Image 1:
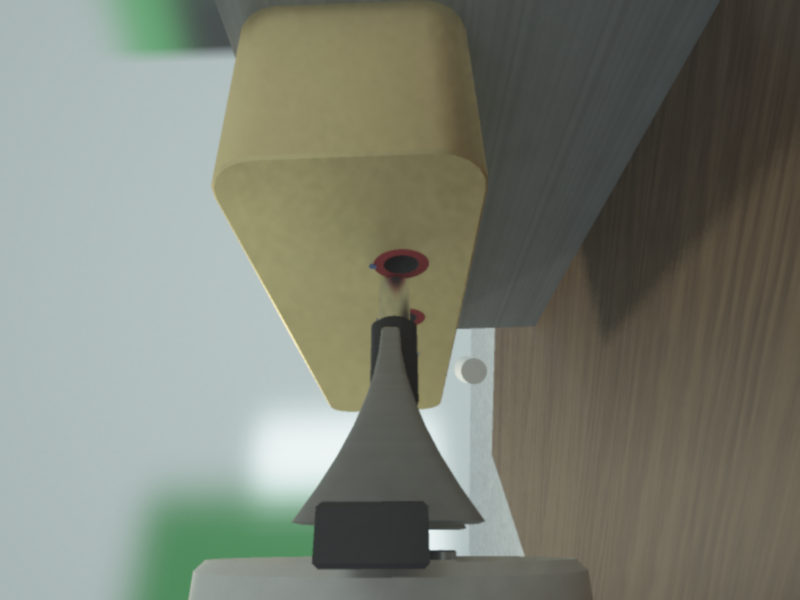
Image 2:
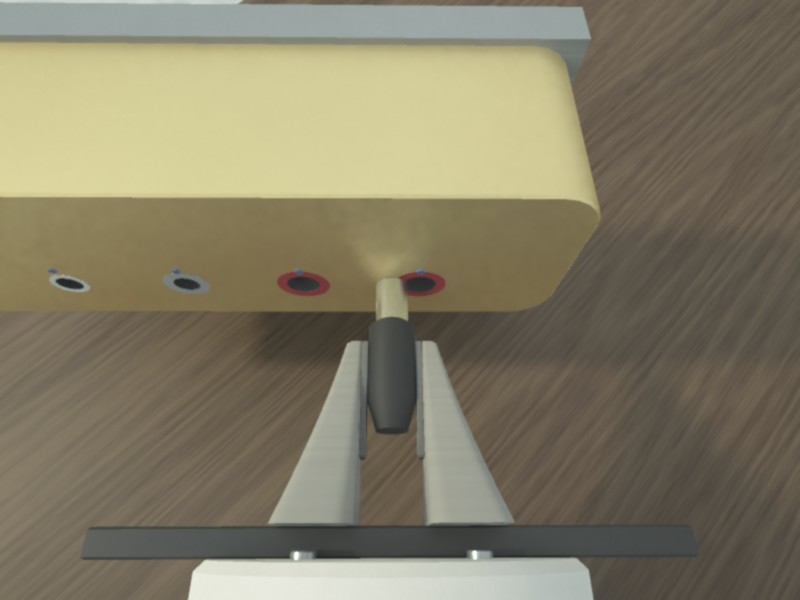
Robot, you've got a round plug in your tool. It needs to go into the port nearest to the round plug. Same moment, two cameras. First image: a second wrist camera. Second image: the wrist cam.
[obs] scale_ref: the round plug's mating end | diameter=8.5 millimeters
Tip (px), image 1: (394, 280)
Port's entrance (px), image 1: (401, 264)
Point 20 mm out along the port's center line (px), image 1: (403, 335)
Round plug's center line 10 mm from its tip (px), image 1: (394, 313)
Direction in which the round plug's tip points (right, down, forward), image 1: [0.00, -0.89, 0.46]
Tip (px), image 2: (391, 281)
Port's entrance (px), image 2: (419, 284)
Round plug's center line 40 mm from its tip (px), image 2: (391, 428)
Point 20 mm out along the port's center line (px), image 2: (421, 352)
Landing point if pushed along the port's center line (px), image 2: (391, 280)
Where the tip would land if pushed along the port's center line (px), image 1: (394, 279)
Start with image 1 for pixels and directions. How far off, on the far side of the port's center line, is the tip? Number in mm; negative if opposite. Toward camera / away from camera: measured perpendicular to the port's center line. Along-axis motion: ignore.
7.8
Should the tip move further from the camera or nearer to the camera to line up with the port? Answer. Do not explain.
Nearer
